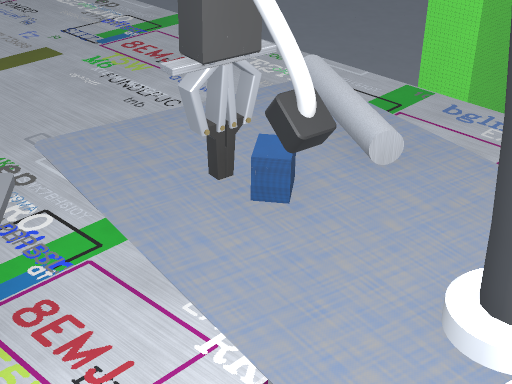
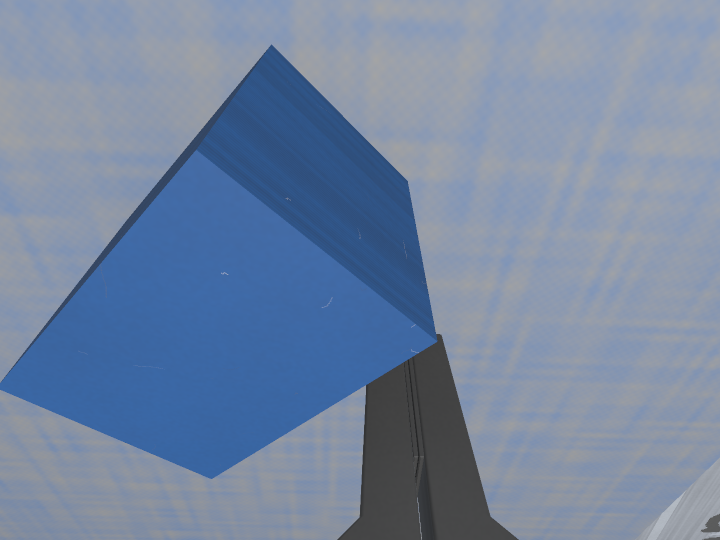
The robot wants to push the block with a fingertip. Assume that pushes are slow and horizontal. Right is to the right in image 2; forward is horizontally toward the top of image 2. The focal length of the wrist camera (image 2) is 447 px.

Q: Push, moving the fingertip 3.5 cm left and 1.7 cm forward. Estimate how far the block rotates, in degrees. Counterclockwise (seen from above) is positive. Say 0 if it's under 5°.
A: -37

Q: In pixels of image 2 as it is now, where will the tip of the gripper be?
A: [237, 302]

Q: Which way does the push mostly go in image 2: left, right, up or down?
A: left

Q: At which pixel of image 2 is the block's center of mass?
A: [241, 264]

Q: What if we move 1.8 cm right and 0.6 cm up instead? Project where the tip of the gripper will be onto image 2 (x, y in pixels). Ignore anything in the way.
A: [488, 379]

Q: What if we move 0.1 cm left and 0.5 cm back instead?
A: [396, 369]

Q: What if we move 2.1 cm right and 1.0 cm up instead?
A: [507, 392]
